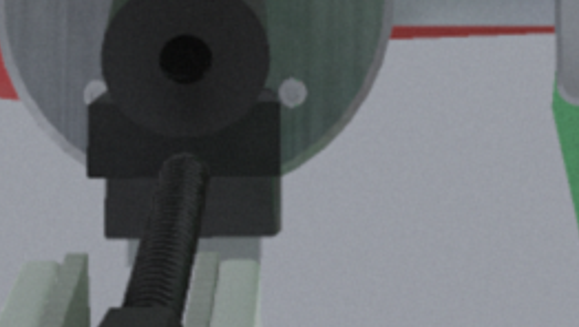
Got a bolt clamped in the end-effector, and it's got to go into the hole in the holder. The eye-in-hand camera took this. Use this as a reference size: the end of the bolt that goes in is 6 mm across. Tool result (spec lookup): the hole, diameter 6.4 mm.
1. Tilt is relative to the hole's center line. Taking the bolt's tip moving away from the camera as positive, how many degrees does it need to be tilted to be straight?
-2°
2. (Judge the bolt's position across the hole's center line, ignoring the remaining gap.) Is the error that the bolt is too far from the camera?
Yes
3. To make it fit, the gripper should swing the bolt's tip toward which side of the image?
Left
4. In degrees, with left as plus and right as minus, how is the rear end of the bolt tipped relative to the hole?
+4°
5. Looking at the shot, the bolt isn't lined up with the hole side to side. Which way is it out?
Right
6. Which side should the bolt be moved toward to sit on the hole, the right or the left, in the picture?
left
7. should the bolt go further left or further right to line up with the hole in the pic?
further left
